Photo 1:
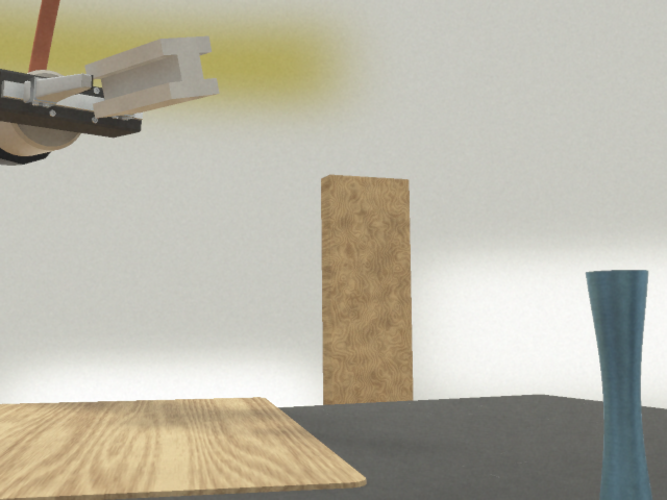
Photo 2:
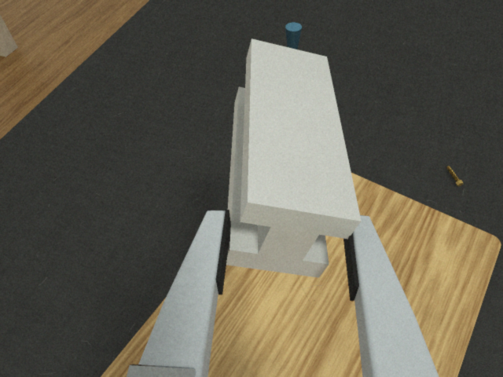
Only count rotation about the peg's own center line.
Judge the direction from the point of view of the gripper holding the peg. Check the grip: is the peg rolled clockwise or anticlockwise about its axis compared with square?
clockwise
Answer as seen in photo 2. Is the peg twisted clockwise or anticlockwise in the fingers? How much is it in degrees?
16 deg clockwise
